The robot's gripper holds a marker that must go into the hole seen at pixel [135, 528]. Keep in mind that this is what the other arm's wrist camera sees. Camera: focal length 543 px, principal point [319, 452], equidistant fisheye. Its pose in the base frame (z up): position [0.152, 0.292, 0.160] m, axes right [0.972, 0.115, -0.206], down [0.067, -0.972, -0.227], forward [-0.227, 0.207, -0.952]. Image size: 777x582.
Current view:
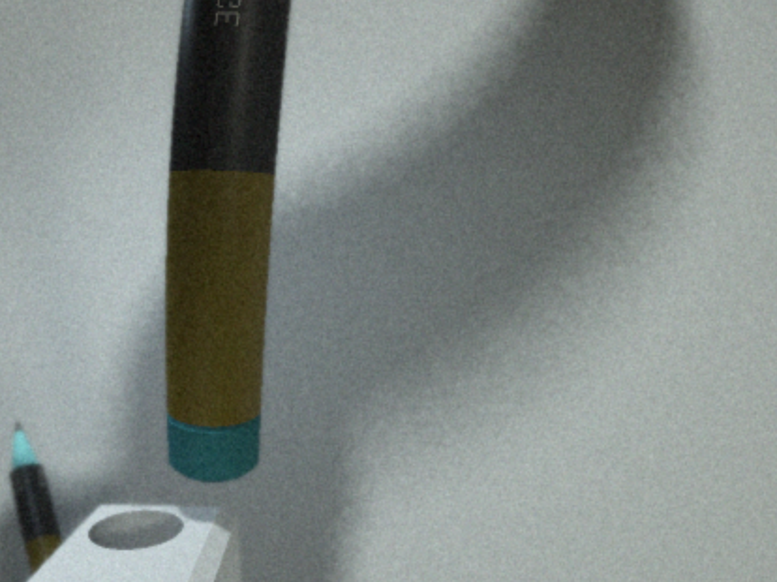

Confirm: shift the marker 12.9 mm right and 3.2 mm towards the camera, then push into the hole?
No. That move goes the wrong way. Tilt the marker's tail end 11° away from the camera, pivoting on its leading end. Move the marker 12.9 mm left and 3.2 mm towards the camera. Then push it straight in.
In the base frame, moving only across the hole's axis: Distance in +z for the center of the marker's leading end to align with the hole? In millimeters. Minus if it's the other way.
8.1
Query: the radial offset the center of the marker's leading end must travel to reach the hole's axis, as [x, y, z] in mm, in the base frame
[-9.6, -4.5, 8.1]
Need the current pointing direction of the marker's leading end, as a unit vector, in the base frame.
[-0.12, -0.78, -0.61]
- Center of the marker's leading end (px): [213, 463]
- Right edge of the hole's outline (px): [183, 524]
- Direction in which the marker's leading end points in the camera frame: [-0.08, 0.89, 0.44]
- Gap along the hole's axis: 8.3 mm
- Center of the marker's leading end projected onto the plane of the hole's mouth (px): [216, 513]
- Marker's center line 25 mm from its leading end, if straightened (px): [207, 298]
